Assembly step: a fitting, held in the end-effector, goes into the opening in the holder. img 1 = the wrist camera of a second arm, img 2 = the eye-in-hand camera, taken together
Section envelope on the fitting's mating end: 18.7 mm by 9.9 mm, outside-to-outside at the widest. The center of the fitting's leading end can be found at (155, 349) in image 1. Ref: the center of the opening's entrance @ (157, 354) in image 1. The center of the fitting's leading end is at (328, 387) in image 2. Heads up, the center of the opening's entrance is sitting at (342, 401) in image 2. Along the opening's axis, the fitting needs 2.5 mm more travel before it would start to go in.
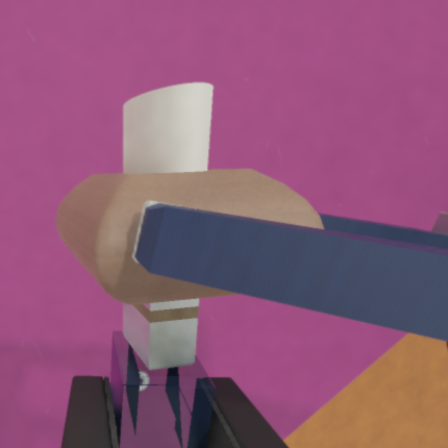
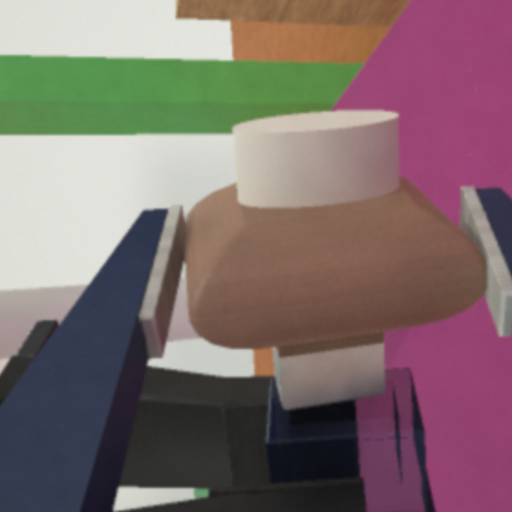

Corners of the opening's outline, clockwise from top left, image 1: (129, 336), (170, 336), (191, 376), (140, 375)
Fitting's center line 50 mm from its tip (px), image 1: (163, 102)
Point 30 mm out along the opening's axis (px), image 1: (169, 225)
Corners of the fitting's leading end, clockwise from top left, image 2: (277, 380), (368, 367), (382, 394), (285, 409)
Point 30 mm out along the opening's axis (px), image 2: (331, 255)
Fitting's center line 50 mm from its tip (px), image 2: (317, 124)
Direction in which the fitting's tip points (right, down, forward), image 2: [0.04, 0.96, 0.28]
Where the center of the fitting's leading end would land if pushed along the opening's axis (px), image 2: (329, 399)
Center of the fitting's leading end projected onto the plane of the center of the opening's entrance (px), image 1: (154, 359)
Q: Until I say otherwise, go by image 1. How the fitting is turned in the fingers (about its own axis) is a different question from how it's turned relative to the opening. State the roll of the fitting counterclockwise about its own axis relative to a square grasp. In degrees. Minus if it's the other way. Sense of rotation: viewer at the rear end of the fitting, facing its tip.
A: +10
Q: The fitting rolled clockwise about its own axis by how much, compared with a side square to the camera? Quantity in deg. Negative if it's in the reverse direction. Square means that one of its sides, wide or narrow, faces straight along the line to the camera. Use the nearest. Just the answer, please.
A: -21
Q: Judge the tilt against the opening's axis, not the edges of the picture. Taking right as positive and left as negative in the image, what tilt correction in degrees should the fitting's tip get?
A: -3°
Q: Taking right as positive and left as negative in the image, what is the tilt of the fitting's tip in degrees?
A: 3°
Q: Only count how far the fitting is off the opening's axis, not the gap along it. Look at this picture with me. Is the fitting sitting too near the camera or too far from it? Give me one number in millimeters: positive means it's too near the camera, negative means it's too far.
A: +3 mm
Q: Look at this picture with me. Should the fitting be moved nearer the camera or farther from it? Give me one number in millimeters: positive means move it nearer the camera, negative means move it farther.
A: -3 mm
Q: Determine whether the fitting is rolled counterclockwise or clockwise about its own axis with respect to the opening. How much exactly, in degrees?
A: Counterclockwise, 10°
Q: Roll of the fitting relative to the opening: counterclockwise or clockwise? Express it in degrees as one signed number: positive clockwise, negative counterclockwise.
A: -10
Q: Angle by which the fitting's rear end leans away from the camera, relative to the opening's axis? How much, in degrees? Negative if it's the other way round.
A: +1
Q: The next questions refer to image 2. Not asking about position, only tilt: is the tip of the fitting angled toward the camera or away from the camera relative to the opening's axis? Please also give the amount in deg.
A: Toward, 3°
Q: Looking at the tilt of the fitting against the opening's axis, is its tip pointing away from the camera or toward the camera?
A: Toward
